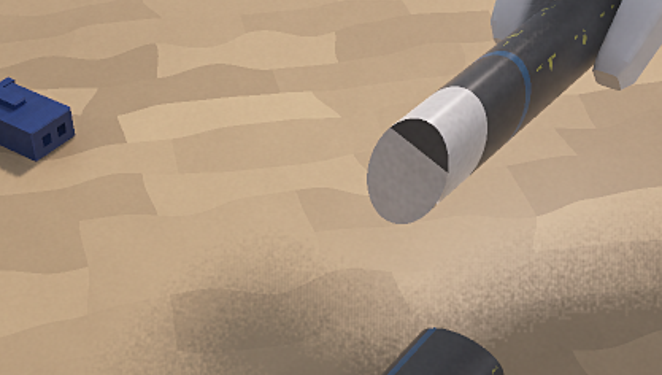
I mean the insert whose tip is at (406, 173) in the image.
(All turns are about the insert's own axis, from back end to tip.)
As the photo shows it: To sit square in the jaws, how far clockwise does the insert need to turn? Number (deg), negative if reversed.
-18
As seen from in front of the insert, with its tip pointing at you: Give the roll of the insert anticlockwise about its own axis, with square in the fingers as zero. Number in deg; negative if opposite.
-18
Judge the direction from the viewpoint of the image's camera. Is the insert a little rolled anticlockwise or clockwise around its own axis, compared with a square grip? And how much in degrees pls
18° clockwise
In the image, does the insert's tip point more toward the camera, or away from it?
toward
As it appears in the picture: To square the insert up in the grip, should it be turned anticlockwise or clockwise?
anticlockwise
